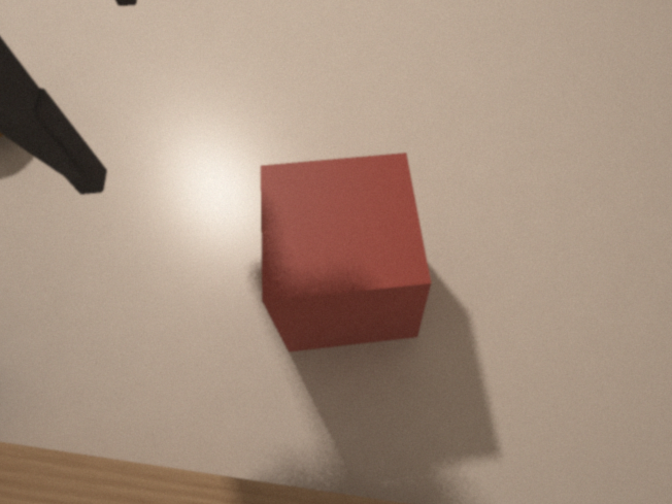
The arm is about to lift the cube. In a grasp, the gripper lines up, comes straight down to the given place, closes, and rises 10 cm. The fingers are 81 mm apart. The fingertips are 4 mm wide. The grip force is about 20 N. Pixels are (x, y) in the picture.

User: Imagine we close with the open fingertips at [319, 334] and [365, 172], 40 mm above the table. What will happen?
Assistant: It's held firmly, and lifts cleanly.
